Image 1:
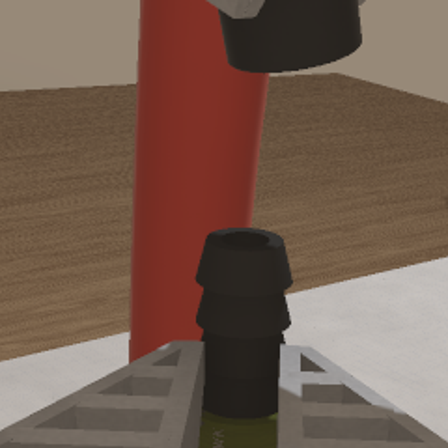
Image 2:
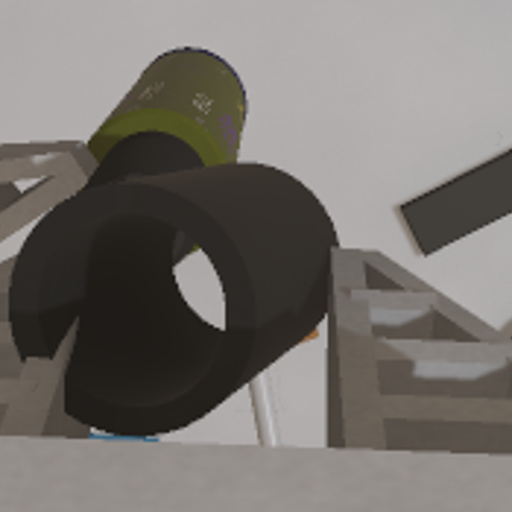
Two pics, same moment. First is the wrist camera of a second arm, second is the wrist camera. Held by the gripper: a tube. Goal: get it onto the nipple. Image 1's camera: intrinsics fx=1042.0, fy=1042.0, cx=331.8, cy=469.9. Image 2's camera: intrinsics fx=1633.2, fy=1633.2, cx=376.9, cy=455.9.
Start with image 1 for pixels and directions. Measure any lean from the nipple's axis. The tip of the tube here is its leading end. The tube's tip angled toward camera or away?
away
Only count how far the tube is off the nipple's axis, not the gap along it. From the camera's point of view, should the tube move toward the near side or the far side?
Toward the near side.
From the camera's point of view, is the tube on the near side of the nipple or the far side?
The far side.
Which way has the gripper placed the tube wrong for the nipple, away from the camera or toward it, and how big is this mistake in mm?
Away from the camera, 9.5 mm.
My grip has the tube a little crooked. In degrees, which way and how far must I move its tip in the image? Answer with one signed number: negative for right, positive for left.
11°
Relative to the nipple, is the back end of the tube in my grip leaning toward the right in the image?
No
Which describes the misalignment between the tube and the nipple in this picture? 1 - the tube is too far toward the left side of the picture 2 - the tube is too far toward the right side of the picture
2
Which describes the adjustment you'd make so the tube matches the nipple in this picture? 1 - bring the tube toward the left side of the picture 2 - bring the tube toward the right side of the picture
1
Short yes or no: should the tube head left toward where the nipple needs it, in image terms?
Yes
